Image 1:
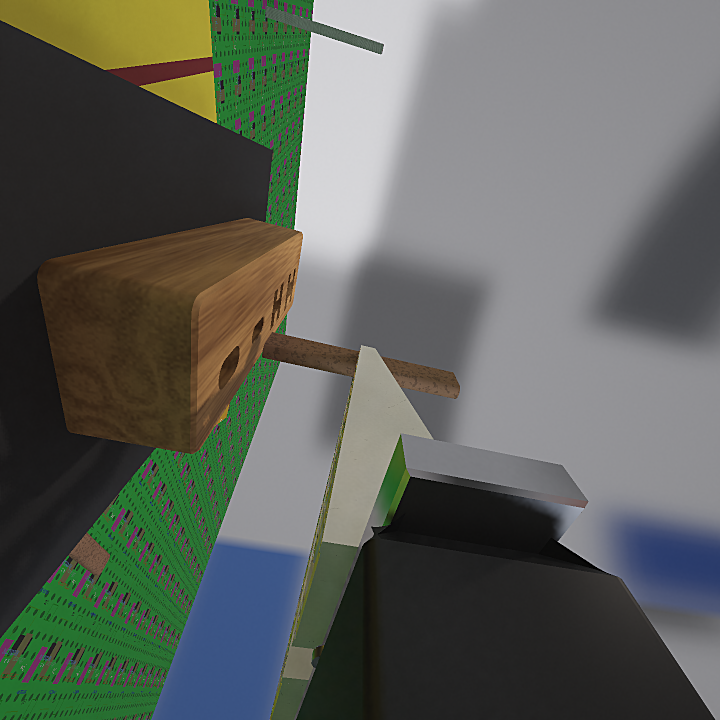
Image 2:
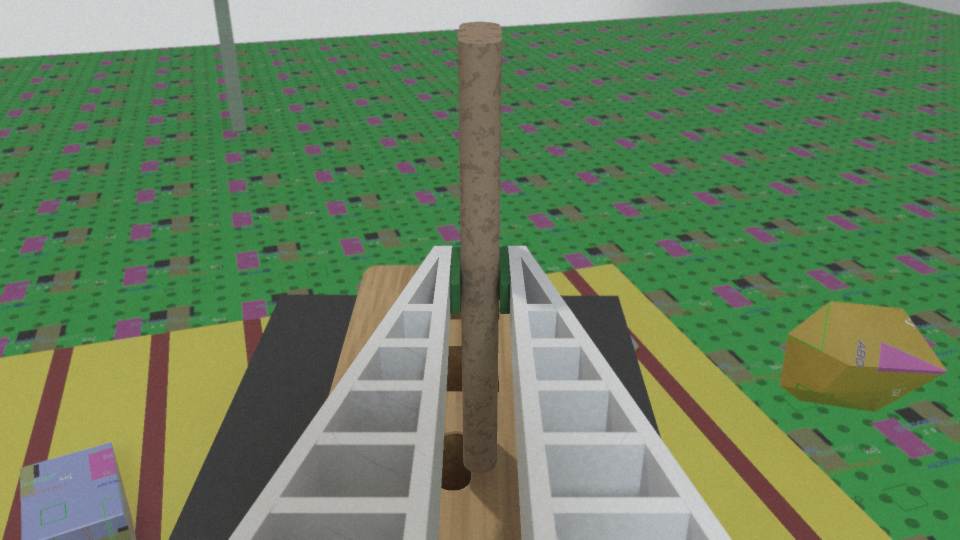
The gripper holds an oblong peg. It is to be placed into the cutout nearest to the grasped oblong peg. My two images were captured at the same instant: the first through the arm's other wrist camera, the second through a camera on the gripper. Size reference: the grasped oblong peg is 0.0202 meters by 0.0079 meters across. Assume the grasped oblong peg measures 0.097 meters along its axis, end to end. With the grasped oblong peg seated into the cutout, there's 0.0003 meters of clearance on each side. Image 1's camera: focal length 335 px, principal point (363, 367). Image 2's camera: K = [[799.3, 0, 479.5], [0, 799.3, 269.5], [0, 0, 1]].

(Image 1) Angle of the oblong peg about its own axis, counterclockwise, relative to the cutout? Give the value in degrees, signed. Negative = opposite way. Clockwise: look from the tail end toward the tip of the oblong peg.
0
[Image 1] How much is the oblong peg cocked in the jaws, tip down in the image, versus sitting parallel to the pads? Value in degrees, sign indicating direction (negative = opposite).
0
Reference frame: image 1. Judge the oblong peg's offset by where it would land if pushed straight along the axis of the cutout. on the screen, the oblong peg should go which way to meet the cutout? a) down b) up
b
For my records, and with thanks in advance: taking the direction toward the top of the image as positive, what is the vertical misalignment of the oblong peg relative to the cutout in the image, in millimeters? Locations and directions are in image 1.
-6.1 mm
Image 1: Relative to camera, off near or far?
Far
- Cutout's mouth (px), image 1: (258, 329)
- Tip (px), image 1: (267, 344)
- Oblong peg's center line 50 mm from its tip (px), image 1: (366, 366)
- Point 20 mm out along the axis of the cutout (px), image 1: (299, 338)
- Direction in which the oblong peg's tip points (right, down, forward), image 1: [-0.97, -0.21, -0.11]
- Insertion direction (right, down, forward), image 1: [-0.97, -0.21, -0.11]
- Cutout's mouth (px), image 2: (454, 459)
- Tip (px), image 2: (480, 444)
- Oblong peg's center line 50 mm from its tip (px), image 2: (479, 259)
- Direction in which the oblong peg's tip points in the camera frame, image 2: [0.00, 0.88, 0.47]
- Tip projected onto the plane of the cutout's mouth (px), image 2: (480, 461)
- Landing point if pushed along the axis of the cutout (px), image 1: (256, 342)
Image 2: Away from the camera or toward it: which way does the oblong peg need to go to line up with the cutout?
away
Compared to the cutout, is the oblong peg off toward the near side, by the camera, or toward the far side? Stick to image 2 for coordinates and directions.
Toward the near side, 0.9 mm.
